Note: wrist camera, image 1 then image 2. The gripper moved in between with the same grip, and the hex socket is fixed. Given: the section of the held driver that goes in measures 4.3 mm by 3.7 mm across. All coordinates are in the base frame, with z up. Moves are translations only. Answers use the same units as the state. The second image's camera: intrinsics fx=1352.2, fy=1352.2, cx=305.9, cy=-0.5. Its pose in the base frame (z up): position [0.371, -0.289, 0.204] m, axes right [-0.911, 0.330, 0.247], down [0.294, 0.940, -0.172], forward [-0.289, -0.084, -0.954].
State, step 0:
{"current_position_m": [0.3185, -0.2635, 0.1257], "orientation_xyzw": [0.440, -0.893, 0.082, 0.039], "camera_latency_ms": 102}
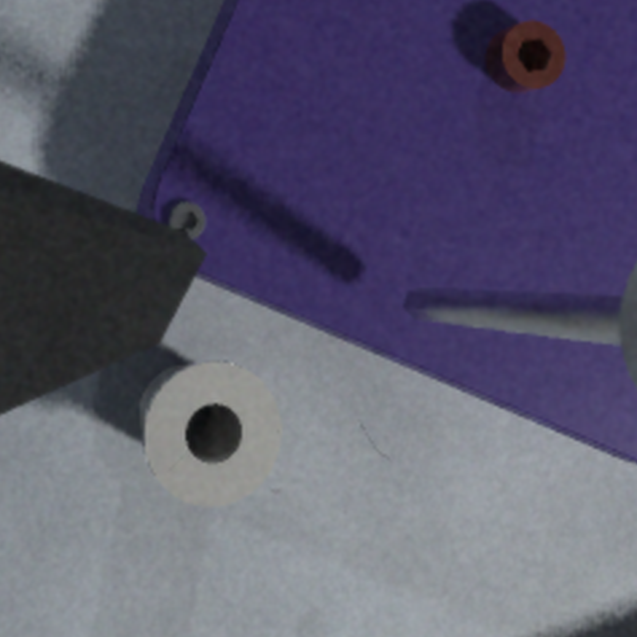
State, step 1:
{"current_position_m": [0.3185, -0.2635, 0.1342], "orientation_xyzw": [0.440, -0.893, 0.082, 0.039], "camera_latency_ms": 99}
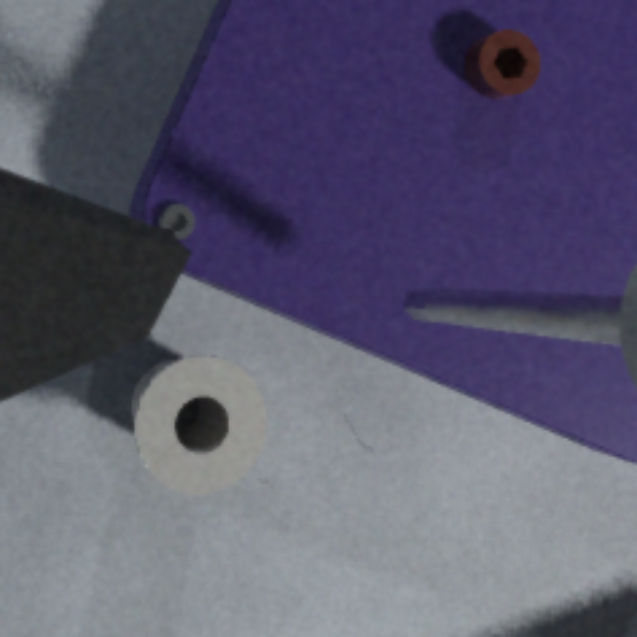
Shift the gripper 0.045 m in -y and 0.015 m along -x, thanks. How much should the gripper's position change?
[-0.0150, -0.0450, 0.0000]
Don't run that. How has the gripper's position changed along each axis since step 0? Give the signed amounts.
[0.0000, 0.0000, 0.0085]
